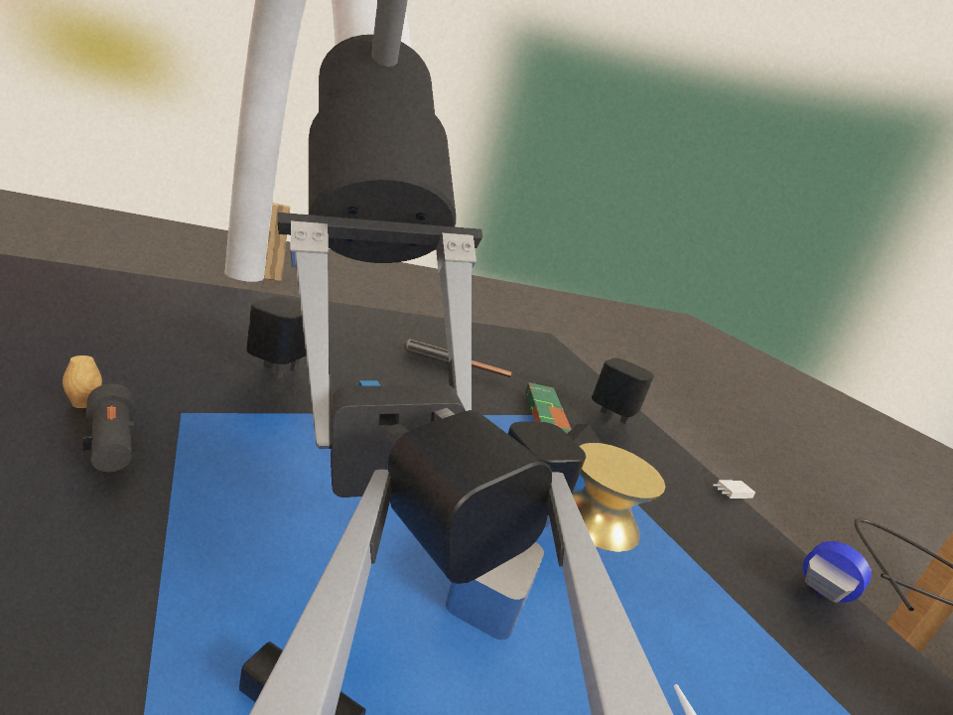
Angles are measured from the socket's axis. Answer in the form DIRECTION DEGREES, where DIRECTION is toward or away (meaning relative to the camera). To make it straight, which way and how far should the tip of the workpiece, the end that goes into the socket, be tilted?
away 6.6
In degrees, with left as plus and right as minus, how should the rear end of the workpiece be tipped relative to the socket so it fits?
+18.3°
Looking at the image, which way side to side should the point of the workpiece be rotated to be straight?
Right
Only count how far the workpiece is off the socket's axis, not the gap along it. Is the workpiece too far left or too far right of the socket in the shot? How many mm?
Right, 1 mm
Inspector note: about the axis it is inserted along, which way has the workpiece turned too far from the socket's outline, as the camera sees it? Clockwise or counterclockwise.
counterclockwise
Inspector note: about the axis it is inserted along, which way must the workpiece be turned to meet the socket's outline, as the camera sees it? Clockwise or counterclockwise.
clockwise
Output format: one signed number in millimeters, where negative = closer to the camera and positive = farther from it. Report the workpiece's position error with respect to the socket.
-4
